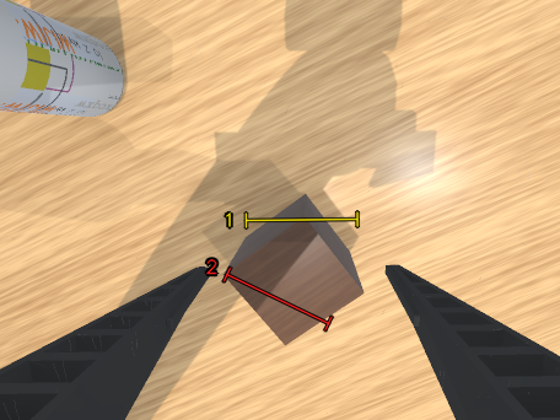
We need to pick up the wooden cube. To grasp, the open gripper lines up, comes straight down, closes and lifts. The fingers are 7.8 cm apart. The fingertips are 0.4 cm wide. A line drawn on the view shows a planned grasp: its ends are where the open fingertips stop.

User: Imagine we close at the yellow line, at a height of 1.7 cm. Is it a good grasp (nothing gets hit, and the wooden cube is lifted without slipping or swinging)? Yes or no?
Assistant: No
